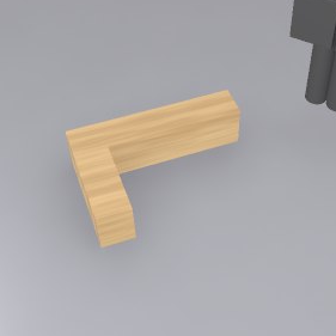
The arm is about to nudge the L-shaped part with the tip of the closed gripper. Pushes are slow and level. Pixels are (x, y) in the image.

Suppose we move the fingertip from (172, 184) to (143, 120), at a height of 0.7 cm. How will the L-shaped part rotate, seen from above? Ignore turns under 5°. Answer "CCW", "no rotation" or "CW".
CCW
